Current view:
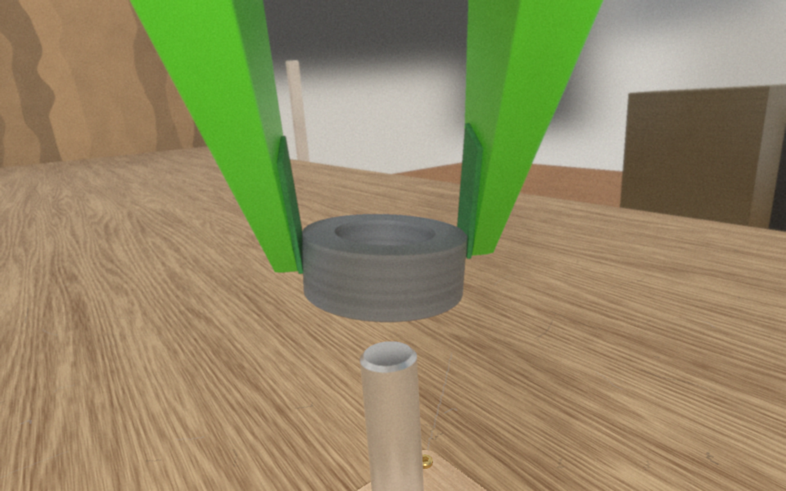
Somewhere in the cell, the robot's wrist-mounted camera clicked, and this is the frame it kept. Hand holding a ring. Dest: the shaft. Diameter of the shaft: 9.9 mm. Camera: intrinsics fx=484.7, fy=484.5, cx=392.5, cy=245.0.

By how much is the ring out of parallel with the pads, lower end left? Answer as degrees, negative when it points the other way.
5

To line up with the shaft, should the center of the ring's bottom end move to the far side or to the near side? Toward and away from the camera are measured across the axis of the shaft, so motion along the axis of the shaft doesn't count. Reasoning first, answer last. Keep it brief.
Lower end at (383, 289), shaft at (387, 353)
Gap along the axis ≈ 10.3 mm
Pushed straight on, it lands at (387, 342)
Its miss has a component of 10.7 px to the far side
Scale that way ≈ 2.77 px/mm
Offset = 10.7 / 2.77 = 3.9 mm
Final answer: near side

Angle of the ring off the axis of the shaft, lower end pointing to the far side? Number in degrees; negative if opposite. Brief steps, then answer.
Lower end at (383, 289)
10 mm back along its center line: (385, 233)
If it were straight, that would be at (379, 234)
The difference has a component of 0.1 px to the far side
At about 1.57 px/mm, that's 0.1 / 1.57 = 0.1 mm
Its back end leans asin(0.1 / 10) = 1° that way, so its lower end points to the near side
Final answer: -1

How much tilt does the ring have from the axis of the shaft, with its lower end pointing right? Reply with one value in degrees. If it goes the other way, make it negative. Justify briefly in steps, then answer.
Lower end at (383, 289)
10 mm back along its center line: (385, 233)
If it were straight, that would be at (379, 234)
The difference has a component of 5.6 px right
At about 5.94 px/mm, that's 5.6 / 5.94 = 0.9 mm
Its back end leans asin(0.9 / 10) = 5° that way, so its lower end points left
Final answer: -5
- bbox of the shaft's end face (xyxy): [363, 341, 412, 365]
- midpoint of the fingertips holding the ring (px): (383, 251)
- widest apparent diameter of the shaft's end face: 49 px
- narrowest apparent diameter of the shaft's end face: 24 px
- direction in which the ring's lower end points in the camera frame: [-0.03, 0.96, 0.27]
